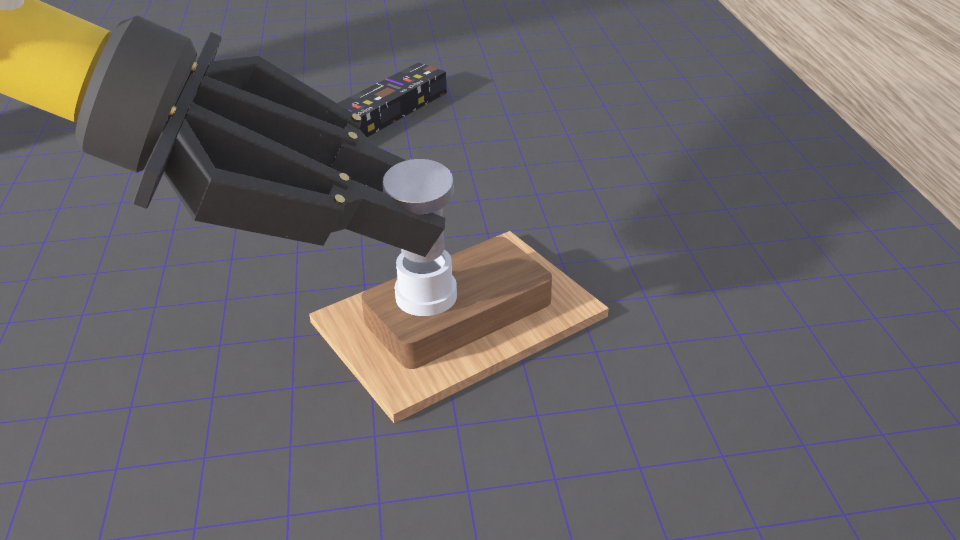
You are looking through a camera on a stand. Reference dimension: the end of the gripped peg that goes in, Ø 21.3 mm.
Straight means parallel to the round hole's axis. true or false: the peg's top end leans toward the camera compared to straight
true
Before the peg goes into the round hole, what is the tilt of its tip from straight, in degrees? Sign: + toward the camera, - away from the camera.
-7.0°
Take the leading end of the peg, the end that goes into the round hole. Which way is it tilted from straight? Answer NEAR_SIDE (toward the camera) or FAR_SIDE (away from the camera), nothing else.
FAR_SIDE
